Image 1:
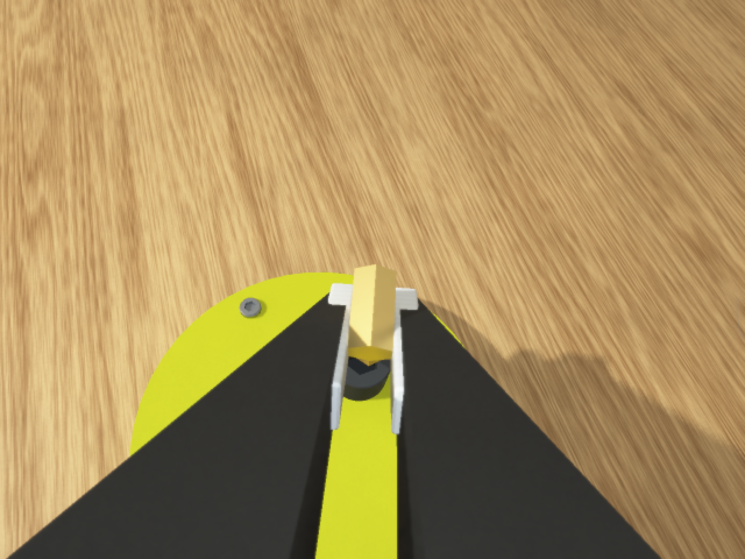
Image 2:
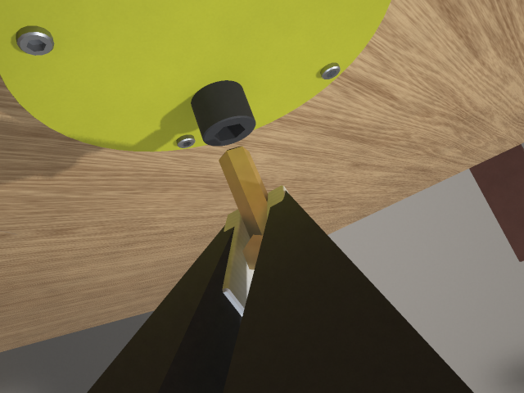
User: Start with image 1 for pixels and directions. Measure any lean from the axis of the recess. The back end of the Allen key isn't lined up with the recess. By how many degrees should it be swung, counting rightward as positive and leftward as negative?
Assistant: +3°
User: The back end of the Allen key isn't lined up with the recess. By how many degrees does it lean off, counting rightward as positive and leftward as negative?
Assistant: -3°
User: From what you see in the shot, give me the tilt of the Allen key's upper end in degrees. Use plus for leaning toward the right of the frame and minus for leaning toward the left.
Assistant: -3°
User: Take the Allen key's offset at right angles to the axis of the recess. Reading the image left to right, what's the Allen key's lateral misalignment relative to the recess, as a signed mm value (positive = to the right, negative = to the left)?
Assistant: +1.4 mm
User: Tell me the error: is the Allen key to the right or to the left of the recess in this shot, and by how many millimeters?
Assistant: To the right, 1.4 millimeters
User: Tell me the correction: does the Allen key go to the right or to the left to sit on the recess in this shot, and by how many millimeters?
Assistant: To the left, 1.4 millimeters
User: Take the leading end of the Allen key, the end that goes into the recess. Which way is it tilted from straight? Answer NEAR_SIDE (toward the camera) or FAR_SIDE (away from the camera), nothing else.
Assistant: FAR_SIDE
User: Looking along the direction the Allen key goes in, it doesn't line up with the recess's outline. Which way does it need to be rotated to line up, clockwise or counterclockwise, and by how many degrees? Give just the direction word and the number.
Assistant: clockwise 4
